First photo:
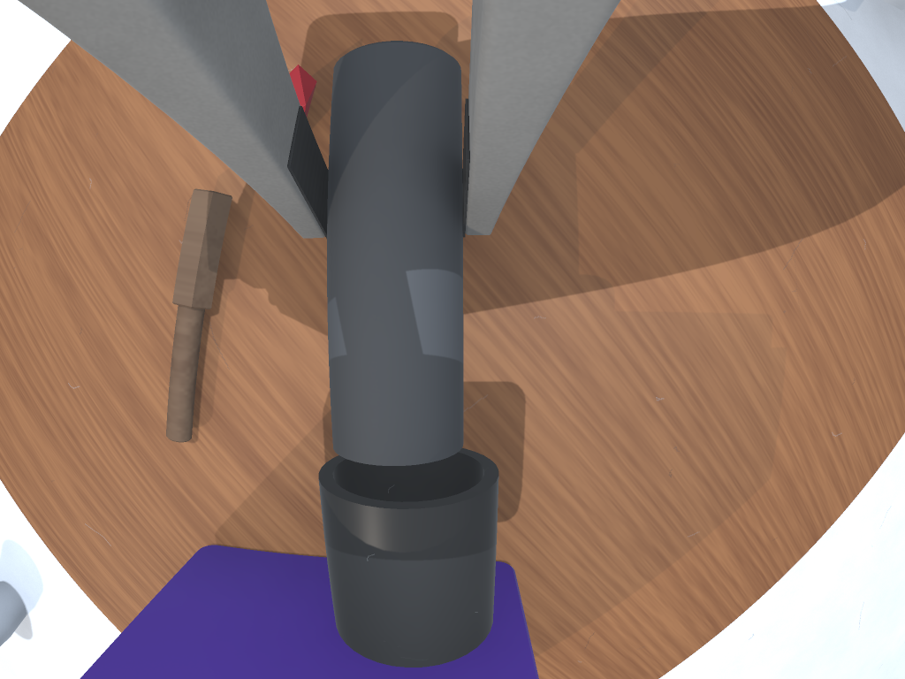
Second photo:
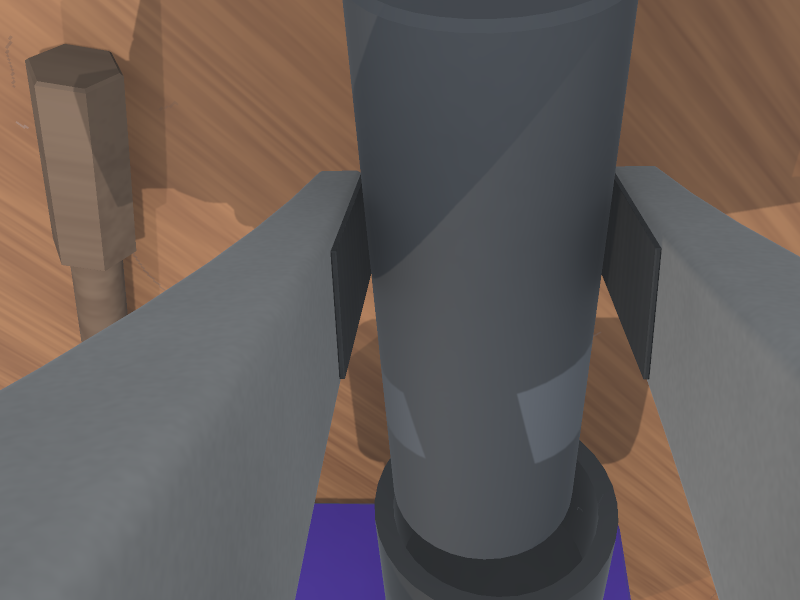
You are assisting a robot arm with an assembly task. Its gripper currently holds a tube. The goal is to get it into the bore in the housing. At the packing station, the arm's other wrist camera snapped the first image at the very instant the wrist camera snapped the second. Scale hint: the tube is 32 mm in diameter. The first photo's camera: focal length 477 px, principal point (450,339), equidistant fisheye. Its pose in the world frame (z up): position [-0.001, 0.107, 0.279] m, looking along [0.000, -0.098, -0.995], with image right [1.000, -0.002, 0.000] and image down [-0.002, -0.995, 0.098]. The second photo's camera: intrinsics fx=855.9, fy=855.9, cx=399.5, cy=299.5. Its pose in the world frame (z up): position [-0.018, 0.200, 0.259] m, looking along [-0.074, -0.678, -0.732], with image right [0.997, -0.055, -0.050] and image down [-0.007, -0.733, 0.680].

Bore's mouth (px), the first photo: (408,470)
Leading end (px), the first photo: (398,443)
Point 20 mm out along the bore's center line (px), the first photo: (406,392)
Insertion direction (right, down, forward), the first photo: [0.00, 1.00, 0.10]
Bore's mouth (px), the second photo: (494,502)
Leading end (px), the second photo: (482,479)
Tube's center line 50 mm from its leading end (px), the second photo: (484,268)
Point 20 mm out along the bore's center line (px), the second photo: (497,434)
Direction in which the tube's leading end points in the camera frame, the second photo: [0.06, 0.74, 0.67]
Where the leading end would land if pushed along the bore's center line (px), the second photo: (481,502)
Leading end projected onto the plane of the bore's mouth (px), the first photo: (399,470)

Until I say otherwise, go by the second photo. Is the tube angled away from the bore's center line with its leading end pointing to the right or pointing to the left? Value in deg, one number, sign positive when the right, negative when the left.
0

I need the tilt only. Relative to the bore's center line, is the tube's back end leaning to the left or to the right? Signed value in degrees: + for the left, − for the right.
0

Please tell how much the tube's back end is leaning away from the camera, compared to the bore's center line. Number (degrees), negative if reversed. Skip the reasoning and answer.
0

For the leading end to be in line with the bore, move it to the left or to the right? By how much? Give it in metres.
Right, 0.0024 m

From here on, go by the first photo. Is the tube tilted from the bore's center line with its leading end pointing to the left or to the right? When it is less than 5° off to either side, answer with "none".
none
